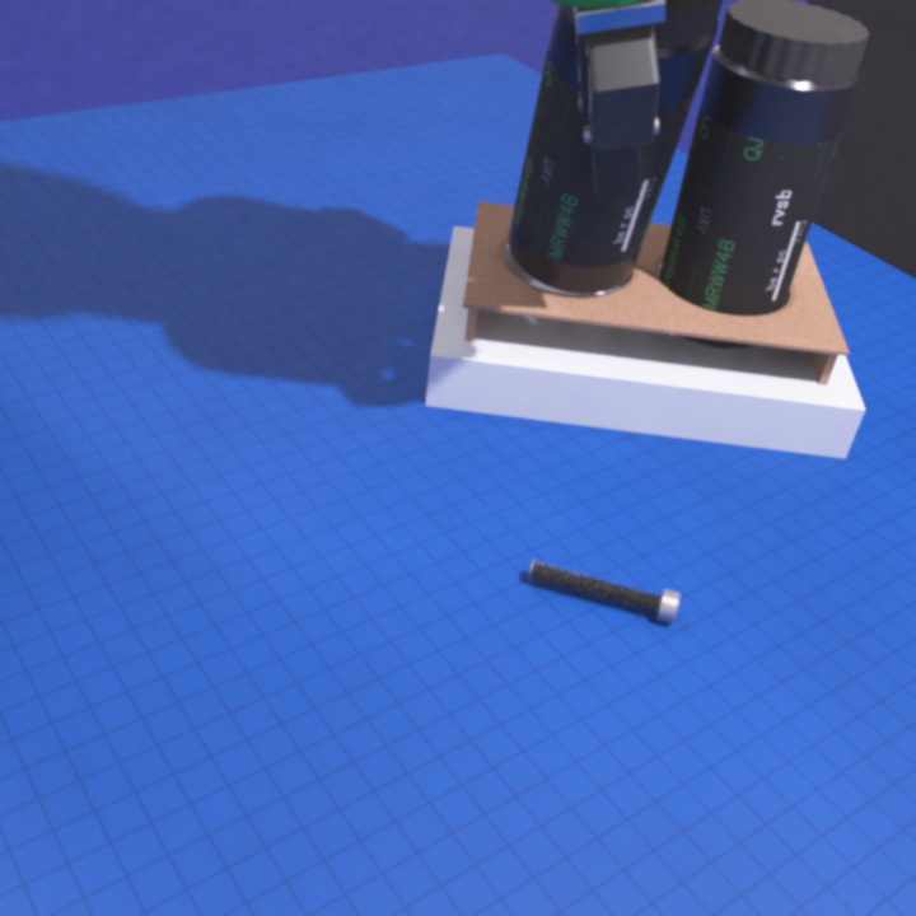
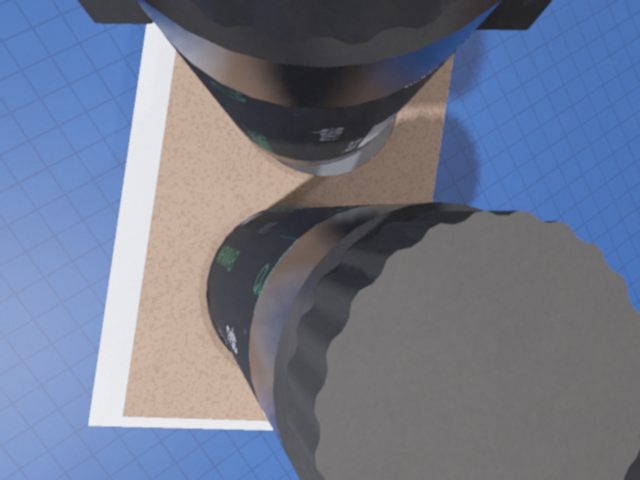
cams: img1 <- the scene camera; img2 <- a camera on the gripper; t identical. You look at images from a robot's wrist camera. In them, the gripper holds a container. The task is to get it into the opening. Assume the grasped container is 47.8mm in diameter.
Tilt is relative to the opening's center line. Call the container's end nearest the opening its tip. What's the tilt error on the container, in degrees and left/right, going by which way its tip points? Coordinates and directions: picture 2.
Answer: 16° right
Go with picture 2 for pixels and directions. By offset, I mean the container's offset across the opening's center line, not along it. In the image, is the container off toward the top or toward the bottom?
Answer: Top
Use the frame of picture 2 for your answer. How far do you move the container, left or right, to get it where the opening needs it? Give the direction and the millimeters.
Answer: 6 mm right
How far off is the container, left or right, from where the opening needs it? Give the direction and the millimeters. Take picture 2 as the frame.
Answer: 6 mm left
